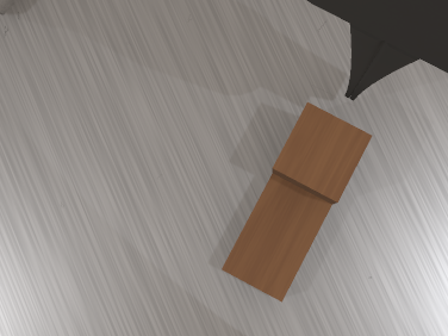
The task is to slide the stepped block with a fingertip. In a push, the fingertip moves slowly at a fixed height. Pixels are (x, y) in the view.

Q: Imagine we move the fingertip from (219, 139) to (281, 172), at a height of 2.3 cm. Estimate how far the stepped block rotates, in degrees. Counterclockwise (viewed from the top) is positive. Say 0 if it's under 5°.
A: 0
